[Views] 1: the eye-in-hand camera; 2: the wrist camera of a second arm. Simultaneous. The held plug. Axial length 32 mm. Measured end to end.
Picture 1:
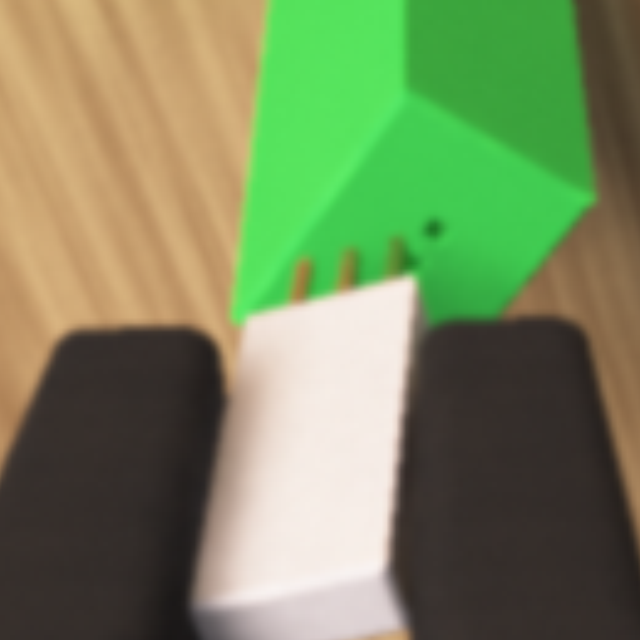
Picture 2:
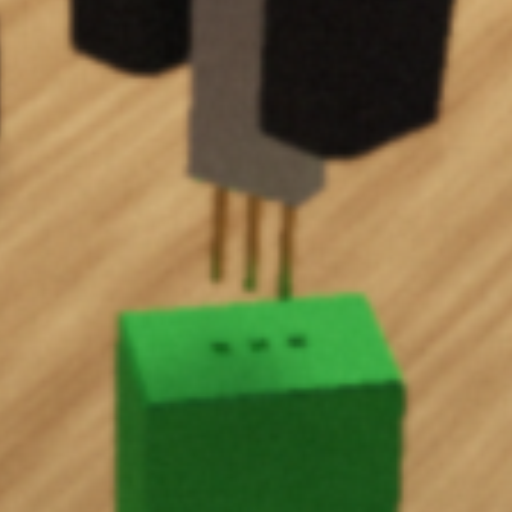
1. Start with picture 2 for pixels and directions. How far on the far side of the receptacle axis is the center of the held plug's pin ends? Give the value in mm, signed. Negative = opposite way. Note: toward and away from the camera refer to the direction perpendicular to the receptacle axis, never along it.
3.6
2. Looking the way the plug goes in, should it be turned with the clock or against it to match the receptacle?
Against it
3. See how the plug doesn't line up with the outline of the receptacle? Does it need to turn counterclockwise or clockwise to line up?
counterclockwise
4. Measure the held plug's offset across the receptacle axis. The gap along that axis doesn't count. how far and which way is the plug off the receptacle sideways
0.7 mm left
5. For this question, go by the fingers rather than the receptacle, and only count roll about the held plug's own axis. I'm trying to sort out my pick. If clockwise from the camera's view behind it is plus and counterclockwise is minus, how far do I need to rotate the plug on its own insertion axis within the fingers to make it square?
15°
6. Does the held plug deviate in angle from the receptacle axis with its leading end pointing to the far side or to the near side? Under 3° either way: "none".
Near side
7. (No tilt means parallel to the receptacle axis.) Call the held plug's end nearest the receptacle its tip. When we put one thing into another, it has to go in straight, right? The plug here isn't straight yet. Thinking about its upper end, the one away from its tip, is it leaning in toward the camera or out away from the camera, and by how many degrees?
Out away from the camera, 5 degrees.
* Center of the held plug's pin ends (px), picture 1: (352, 253)
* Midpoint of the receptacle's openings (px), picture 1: (410, 265)
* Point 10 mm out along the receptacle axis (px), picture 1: (409, 373)
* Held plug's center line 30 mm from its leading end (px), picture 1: (300, 595)
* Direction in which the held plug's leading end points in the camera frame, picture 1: [0.01, -0.54, 0.84]
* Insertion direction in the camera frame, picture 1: [-0.04, -0.60, 0.80]
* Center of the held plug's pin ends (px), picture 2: (250, 290)
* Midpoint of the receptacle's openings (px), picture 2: (259, 345)
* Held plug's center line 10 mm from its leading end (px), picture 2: (257, 153)
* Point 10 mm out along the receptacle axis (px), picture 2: (263, 213)
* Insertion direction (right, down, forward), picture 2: [-0.05, 0.90, 0.44]
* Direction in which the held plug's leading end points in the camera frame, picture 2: [-0.07, 0.93, 0.36]
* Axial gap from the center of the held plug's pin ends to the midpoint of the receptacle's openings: 2.1 mm
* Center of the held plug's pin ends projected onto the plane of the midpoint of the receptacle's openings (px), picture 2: (249, 316)
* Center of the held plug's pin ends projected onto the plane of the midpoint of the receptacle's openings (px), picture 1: (353, 232)
